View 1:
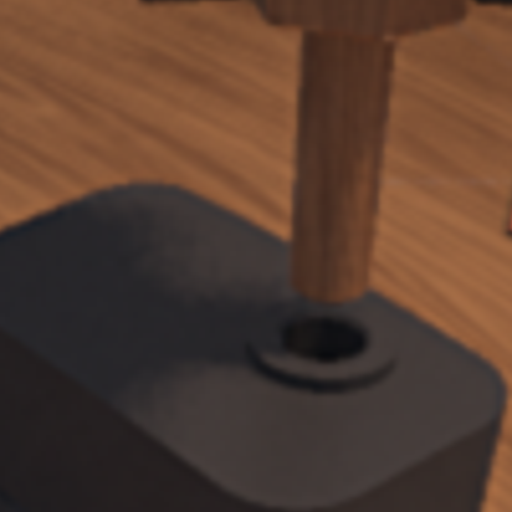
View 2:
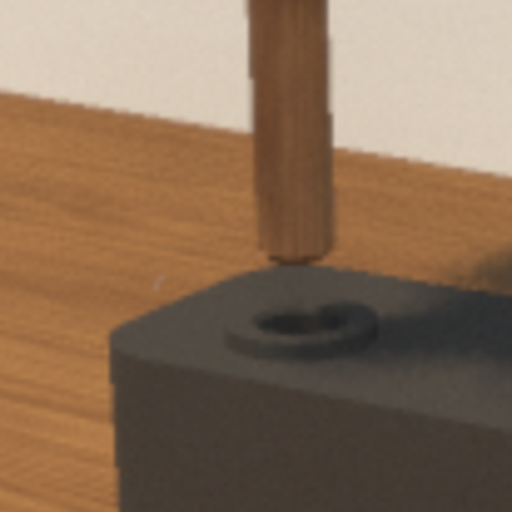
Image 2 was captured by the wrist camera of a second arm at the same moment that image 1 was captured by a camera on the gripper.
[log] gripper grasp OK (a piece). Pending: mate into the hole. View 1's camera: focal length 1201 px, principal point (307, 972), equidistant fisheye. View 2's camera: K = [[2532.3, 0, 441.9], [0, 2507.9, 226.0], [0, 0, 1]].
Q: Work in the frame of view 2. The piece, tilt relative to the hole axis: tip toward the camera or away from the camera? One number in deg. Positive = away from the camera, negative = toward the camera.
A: -1.5

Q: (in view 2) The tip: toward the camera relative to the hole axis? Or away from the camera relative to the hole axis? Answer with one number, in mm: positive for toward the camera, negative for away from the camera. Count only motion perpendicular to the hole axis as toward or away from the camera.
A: -1
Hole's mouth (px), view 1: (323, 335)
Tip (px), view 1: (328, 289)
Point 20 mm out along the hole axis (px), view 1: (337, 177)
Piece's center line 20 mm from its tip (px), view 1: (341, 124)
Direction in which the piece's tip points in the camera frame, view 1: [-0.05, 0.40, 0.91]
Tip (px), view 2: (296, 258)
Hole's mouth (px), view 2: (300, 319)
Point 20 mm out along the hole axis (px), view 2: (294, 139)
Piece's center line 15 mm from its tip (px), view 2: (291, 122)
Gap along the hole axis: 7 mm
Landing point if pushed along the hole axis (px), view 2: (299, 317)
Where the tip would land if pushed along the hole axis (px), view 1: (324, 339)

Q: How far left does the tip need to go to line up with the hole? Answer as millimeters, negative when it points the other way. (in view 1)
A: 0

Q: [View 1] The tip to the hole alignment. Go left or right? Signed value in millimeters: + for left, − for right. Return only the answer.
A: 0
